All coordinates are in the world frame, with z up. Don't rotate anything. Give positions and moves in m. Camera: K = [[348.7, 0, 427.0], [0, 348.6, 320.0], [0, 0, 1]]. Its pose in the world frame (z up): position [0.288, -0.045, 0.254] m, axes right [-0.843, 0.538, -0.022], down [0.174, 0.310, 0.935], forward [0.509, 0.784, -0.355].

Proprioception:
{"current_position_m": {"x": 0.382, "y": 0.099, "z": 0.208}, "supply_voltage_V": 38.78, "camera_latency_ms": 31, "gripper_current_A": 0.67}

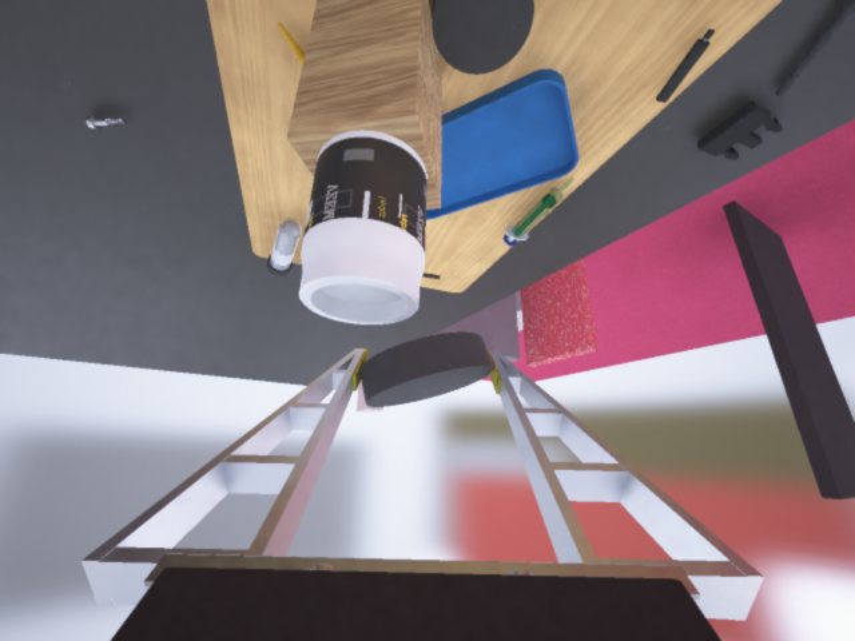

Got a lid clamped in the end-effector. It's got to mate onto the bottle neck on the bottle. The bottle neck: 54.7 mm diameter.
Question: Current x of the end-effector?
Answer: 0.382 m
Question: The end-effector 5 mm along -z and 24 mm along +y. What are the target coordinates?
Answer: {"x": 0.382, "y": 0.123, "z": 0.203}
